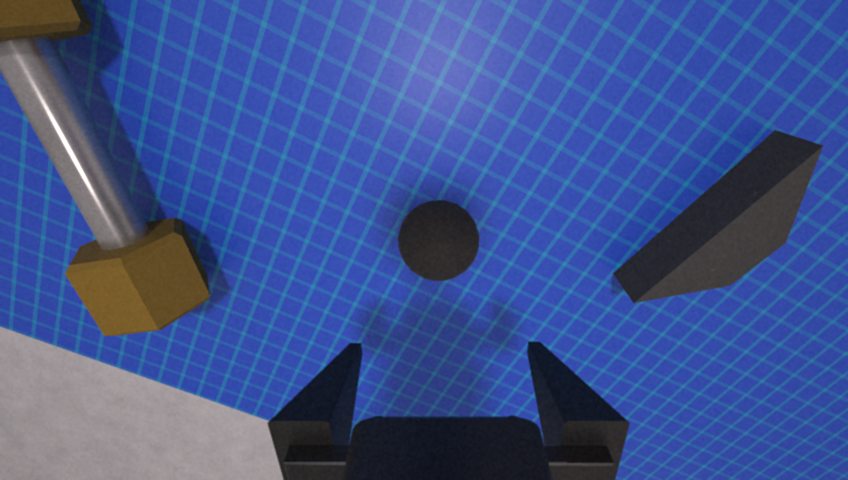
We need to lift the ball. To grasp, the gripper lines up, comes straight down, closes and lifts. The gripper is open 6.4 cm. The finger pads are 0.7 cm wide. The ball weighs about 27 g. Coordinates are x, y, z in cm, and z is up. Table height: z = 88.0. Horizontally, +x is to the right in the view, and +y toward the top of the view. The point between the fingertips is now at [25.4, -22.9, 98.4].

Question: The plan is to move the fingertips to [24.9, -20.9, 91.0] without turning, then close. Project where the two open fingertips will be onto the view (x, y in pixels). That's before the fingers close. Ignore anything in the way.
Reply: [371, 221] and [495, 219]

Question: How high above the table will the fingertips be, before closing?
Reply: 3.0 cm

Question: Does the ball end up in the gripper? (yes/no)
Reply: no
